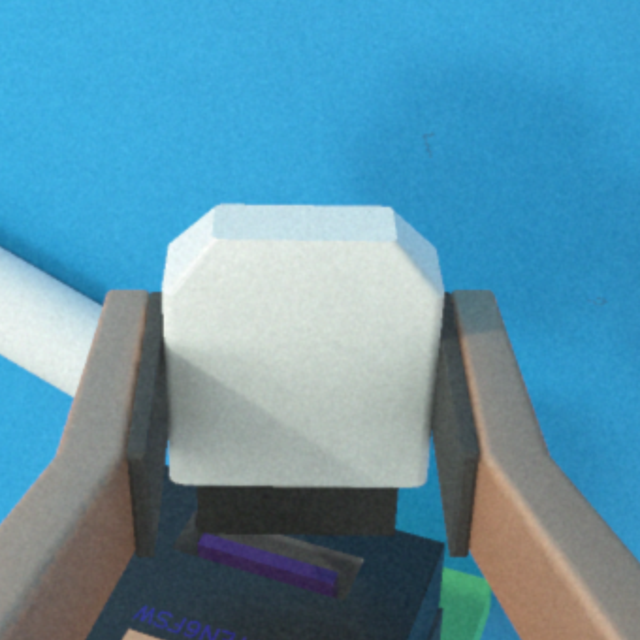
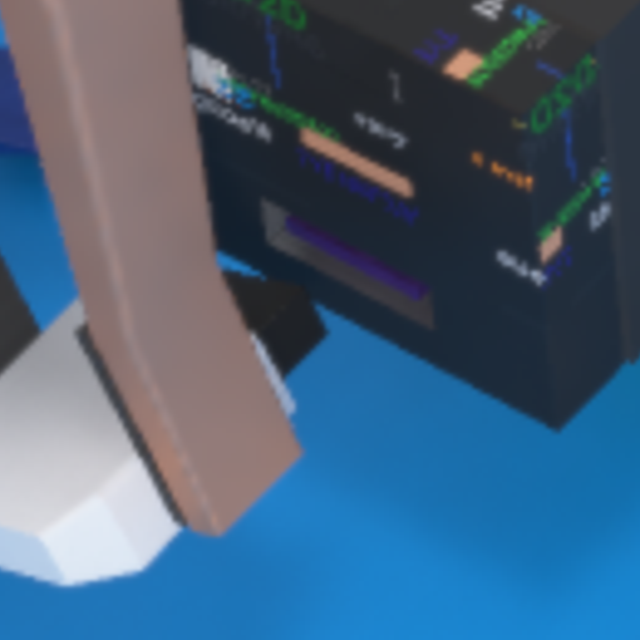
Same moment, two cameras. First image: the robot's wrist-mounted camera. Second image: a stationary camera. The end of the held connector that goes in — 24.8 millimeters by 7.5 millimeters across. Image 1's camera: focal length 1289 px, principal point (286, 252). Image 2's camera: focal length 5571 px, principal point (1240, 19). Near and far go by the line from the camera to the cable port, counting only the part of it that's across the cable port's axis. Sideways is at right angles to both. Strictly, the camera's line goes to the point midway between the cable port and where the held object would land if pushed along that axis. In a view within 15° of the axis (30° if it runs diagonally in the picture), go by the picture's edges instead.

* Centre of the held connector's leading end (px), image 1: (296, 515)
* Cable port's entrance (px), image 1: (267, 553)
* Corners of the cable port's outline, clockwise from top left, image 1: (195, 510), (364, 559), (344, 601), (171, 548)
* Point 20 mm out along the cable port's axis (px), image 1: (265, 443)
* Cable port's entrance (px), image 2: (347, 264)
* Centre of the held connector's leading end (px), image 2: (244, 292)
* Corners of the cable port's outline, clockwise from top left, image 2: (260, 197), (429, 286), (434, 331), (267, 242)
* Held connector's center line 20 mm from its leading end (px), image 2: (132, 407)
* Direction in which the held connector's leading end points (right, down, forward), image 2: [0.54, -0.63, 0.56]
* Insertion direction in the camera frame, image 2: [0.54, -0.60, 0.60]
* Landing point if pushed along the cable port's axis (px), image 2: (309, 229)
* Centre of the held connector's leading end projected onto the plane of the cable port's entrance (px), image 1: (295, 579)
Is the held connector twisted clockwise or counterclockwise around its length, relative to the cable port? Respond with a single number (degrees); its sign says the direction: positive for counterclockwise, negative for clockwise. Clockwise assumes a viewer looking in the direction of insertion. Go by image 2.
21
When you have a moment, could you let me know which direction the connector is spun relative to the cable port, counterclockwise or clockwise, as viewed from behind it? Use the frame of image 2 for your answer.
Counterclockwise
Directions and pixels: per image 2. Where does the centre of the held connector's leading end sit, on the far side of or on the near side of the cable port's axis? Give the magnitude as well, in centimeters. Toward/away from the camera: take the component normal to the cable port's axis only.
0.05 cm to the far side
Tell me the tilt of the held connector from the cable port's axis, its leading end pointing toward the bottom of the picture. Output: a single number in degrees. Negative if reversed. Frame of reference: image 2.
-1
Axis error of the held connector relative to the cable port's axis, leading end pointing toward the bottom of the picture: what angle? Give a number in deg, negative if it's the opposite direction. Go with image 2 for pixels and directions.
-1
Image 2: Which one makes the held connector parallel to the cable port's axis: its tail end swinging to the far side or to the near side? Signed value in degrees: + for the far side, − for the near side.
-2
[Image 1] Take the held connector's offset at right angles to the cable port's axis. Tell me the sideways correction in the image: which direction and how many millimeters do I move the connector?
Left, 3.9 mm
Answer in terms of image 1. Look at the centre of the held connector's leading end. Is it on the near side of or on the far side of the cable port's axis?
Near side
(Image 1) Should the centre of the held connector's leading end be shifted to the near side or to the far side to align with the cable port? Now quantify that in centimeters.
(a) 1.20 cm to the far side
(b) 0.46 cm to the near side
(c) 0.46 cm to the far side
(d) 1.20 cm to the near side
c
